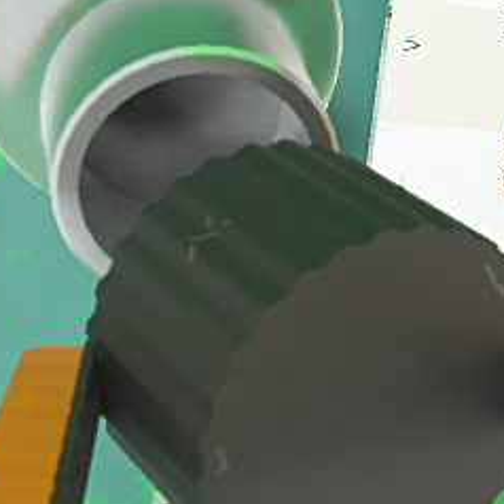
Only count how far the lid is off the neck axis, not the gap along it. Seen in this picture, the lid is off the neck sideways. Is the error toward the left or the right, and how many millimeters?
Toward the right, 1.3 mm

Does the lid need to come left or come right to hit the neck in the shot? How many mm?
Left, 1.3 mm

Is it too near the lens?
No

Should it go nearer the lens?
Yes

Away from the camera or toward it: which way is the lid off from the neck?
away

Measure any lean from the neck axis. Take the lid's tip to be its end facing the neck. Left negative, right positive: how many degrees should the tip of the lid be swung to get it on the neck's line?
20°
